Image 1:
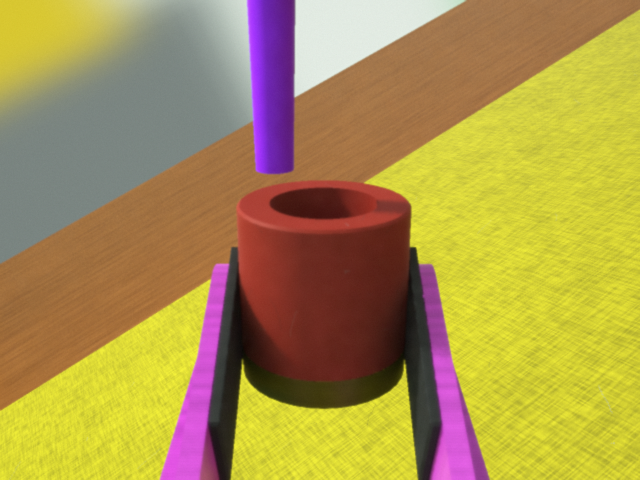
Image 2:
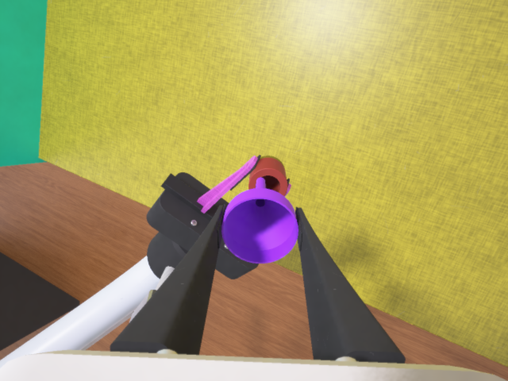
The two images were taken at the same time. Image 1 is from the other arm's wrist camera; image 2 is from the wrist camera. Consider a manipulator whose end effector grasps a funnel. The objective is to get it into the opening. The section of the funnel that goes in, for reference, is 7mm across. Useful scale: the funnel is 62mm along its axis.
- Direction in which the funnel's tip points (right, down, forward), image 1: [0.00, 0.94, 0.34]
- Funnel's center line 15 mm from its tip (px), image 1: [272, 65]
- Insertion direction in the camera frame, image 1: [0.00, 0.94, 0.34]
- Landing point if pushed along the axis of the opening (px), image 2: [260, 178]

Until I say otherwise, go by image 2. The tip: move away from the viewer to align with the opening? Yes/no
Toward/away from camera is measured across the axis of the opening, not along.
Yes
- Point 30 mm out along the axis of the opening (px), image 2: [268, 207]
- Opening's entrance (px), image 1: [323, 202]

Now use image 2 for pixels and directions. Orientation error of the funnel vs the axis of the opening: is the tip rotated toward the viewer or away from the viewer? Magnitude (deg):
0°
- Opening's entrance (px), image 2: [268, 186]
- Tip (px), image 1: [274, 169]
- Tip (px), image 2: [260, 181]

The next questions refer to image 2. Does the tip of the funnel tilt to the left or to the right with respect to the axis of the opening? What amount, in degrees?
0°

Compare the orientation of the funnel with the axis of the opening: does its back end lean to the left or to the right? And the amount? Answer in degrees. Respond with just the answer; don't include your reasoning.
0°
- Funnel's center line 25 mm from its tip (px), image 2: [260, 197]
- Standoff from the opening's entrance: 5 mm
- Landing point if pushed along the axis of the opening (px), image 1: [275, 199]
